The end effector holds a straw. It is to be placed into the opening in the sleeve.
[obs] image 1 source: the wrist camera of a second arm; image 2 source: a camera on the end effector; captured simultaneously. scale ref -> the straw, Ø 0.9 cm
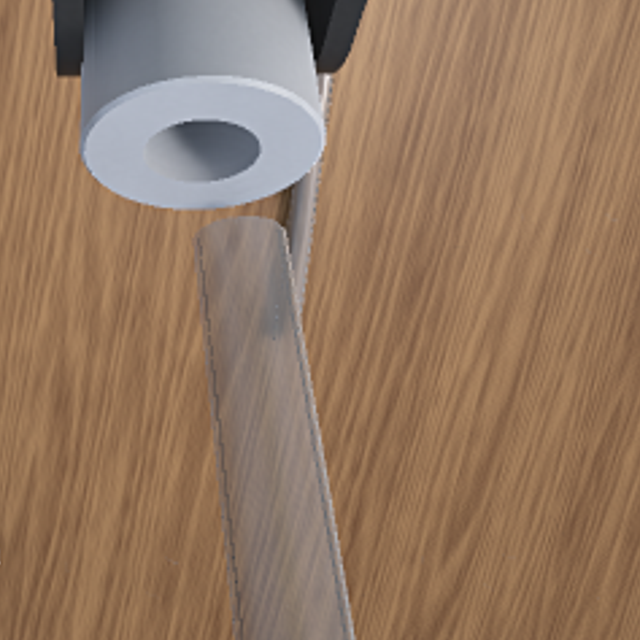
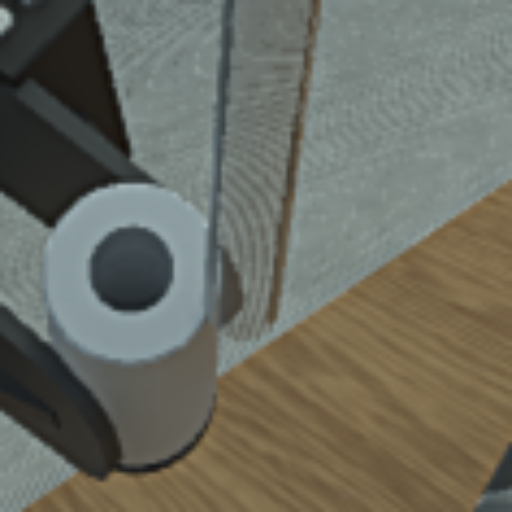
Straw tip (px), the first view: [239, 238]
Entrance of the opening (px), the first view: [201, 152]
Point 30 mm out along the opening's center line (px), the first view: [227, 522]
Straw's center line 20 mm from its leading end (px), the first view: [268, 449]
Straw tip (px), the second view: [241, 300]
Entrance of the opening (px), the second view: [131, 268]
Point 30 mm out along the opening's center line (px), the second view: [124, 138]
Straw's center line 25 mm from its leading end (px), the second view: [252, 188]
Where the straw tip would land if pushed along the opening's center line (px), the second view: [240, 307]
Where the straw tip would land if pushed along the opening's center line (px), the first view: [237, 222]

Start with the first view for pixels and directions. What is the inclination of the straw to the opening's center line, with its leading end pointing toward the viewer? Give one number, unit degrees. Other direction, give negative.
0

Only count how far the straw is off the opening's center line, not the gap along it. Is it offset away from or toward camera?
Away

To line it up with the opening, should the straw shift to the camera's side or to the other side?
the camera's side

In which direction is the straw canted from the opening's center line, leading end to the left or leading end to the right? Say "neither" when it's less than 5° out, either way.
neither

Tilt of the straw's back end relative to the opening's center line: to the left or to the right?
Right

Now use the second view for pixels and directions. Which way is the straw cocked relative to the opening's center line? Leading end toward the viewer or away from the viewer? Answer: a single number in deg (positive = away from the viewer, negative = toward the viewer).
-2

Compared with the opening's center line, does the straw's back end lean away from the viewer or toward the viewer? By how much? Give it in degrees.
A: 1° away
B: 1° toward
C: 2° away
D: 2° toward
C

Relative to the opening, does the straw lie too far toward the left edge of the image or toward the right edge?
It lies too far toward the right edge.

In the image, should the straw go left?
Yes

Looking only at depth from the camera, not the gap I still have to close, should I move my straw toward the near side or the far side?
Toward the far side.
